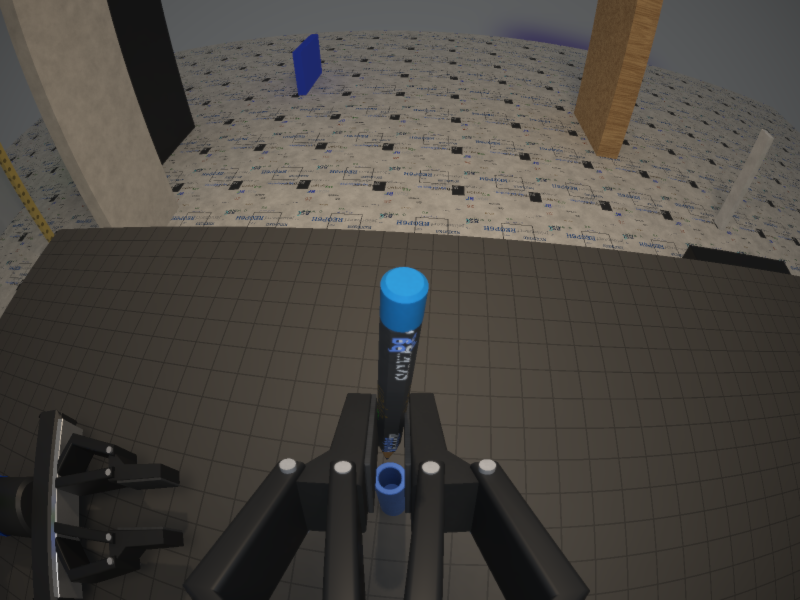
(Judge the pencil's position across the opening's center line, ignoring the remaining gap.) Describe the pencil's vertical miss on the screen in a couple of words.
Too far up
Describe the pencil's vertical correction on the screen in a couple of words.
Move it down
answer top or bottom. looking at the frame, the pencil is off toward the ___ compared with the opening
top
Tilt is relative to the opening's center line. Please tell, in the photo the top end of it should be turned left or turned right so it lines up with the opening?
left
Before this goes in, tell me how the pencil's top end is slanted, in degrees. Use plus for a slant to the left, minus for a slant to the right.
-4°
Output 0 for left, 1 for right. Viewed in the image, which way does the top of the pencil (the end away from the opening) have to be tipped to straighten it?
0
